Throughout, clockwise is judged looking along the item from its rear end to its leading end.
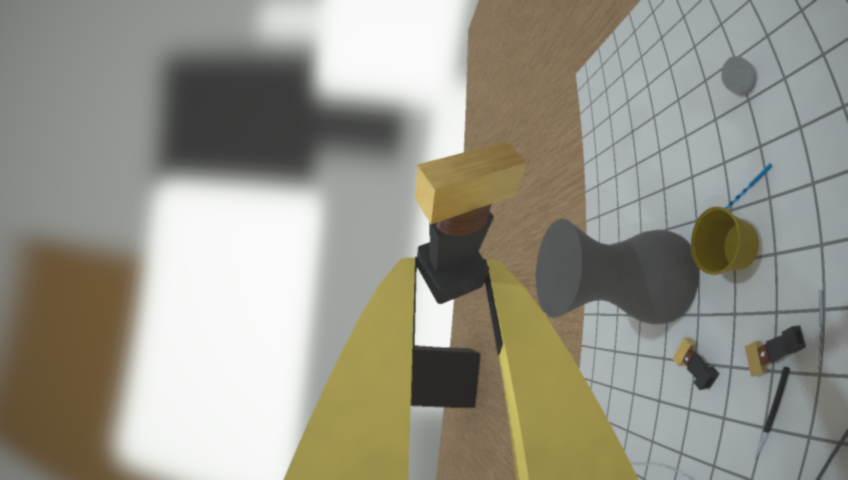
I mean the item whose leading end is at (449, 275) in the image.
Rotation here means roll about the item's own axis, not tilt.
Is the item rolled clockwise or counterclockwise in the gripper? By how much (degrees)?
27° counterclockwise

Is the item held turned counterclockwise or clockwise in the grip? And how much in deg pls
27° counterclockwise
